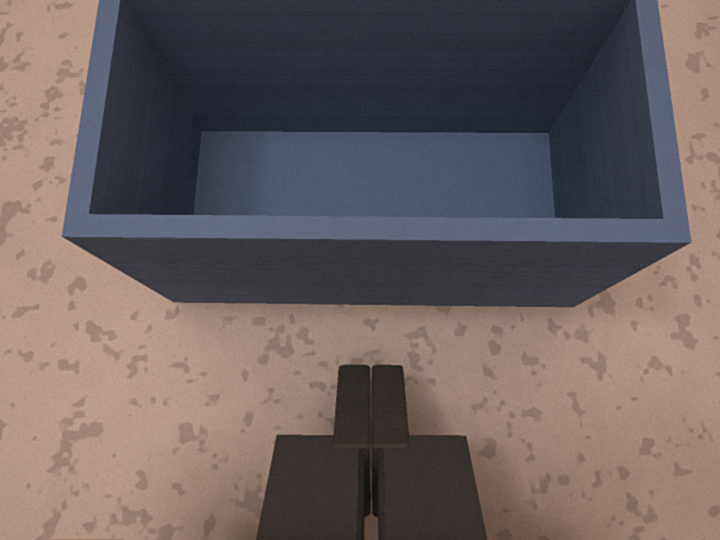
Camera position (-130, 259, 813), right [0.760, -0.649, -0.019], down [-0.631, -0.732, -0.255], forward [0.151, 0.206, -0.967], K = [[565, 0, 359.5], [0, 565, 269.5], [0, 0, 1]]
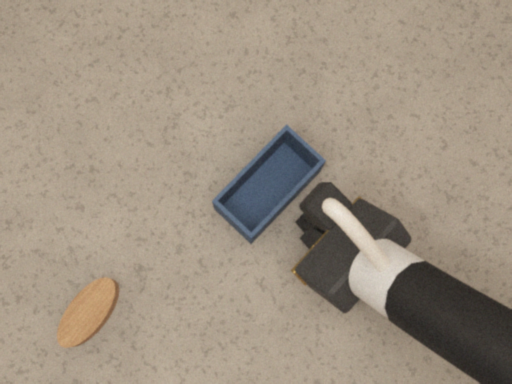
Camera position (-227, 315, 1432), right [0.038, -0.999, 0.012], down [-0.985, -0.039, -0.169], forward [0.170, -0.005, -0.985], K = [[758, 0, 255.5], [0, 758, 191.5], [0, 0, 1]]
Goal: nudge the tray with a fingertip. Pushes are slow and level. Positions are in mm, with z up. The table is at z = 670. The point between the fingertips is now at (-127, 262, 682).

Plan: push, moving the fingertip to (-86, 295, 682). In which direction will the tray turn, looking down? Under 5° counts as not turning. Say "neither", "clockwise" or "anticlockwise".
anticlockwise
